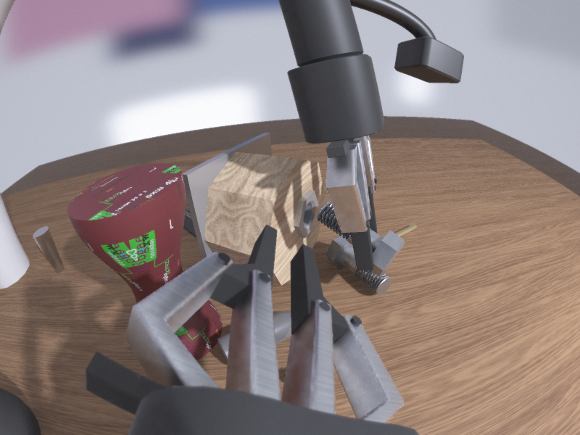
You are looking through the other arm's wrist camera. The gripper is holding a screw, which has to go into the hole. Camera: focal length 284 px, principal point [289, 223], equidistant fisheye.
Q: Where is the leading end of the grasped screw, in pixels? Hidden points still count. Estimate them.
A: [323, 210]
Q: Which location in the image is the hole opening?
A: [309, 214]
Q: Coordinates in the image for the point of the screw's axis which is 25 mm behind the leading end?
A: [347, 226]
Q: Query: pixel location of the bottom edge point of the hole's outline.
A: [307, 226]
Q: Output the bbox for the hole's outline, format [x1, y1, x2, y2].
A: [304, 202, 314, 226]
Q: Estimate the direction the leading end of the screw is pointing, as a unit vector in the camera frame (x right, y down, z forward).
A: [-0.75, -0.56, 0.36]
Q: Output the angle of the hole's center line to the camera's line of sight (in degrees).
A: 69.3
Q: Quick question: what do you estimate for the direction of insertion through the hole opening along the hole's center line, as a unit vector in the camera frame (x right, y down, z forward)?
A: [-0.89, -0.21, 0.41]
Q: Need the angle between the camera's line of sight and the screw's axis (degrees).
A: 73.1
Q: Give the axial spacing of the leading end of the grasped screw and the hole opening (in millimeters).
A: 11
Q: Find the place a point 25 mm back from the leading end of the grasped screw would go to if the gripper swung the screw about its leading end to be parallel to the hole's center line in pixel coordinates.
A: [351, 216]
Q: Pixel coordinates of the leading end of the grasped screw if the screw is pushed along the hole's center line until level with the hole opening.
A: [311, 208]
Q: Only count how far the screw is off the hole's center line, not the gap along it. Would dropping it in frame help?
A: Yes
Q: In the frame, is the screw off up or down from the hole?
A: up
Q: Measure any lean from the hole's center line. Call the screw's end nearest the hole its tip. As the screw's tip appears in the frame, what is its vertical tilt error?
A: Tip tilted up
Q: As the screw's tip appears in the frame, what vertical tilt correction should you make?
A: Tip tilted down
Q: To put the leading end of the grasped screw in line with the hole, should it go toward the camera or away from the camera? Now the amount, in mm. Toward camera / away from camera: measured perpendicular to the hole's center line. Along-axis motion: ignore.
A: Hard to tell from this view: somewhere between 9 mm toward and 2 mm away. I'd look again from closer, or from another side.
